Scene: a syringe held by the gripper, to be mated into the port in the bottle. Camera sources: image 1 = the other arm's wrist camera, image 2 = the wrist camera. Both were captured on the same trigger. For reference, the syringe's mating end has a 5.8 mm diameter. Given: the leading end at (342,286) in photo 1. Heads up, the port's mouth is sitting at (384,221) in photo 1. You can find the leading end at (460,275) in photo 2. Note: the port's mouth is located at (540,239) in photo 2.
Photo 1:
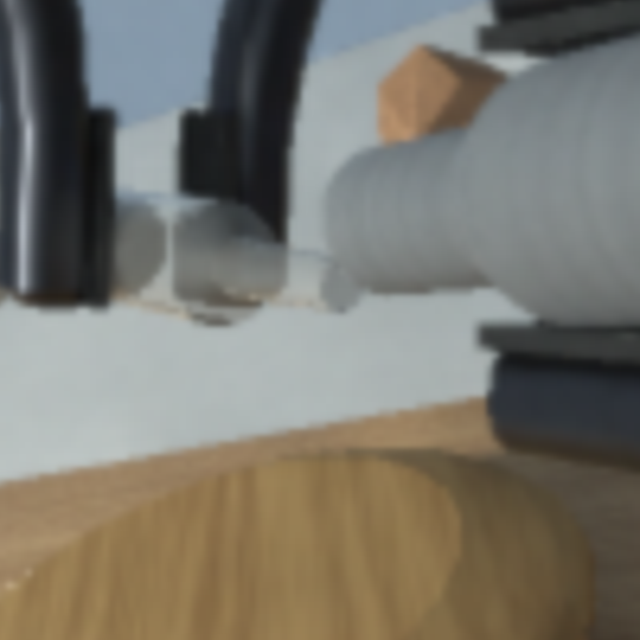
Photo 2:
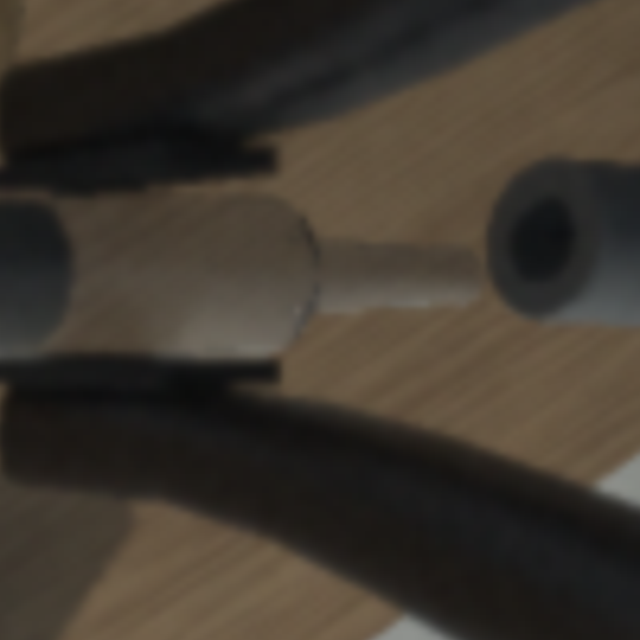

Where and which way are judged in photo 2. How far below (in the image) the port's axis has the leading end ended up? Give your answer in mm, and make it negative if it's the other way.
3.2

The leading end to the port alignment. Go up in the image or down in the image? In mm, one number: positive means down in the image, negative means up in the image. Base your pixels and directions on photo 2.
-3.2

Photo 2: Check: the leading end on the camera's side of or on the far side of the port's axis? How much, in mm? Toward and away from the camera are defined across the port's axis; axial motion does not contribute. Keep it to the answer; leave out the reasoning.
far side, 5.2 mm

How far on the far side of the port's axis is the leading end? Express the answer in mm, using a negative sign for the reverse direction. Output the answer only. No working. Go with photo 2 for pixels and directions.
5.2

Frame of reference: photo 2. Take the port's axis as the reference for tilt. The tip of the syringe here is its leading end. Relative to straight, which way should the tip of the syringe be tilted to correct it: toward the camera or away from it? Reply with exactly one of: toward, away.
toward

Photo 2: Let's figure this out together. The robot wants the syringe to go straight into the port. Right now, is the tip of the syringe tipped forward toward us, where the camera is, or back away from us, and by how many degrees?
Back away from us, 8.8 degrees.

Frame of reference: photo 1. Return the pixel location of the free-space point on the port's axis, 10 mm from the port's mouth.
(325,230)

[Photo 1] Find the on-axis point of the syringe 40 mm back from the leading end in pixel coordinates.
(133,248)

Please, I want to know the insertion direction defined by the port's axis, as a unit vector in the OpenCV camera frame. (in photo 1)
[0.38, -0.07, -0.92]

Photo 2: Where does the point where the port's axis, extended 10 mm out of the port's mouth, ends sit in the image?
(431,233)

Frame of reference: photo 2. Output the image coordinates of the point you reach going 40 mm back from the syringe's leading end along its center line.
(54,274)

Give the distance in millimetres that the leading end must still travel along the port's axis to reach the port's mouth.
2.8 mm

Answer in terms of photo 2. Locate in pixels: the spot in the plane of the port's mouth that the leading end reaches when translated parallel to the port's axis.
(489,277)

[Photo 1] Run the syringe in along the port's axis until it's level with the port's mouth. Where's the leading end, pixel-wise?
(359,284)

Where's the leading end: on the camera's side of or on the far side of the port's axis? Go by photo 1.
camera's side

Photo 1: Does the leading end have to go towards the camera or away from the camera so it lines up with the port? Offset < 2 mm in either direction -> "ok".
away
